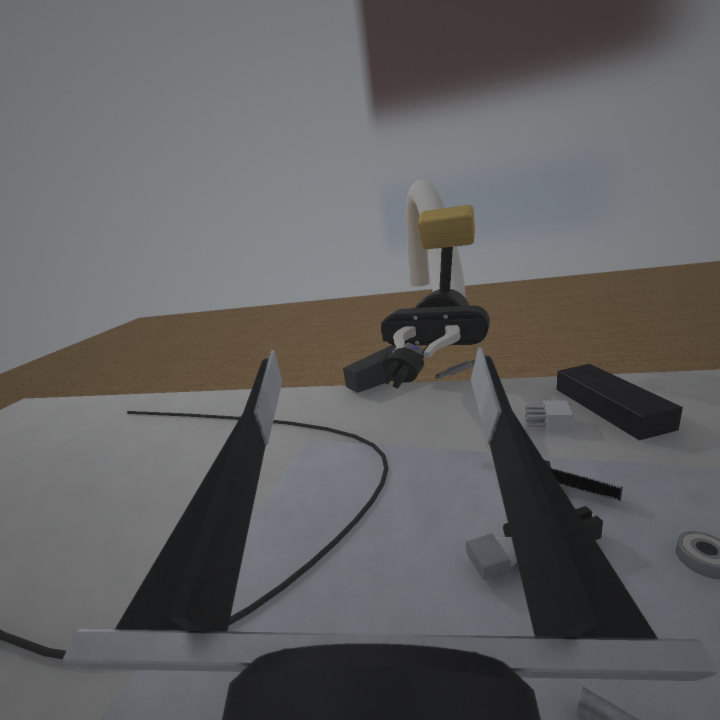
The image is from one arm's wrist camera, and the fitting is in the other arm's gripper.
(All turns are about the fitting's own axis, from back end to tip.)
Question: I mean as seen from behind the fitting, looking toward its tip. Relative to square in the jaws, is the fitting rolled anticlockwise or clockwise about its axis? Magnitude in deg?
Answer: Anticlockwise, 24°
